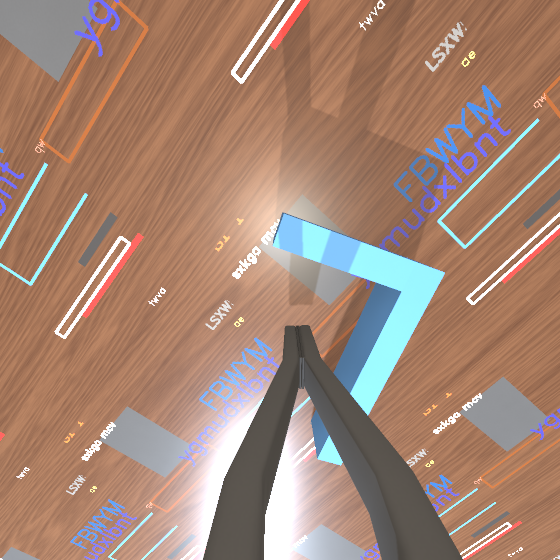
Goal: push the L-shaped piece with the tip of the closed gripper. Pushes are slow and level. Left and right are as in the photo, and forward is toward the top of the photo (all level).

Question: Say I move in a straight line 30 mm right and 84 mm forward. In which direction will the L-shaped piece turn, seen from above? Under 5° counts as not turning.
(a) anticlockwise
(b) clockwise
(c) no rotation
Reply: b
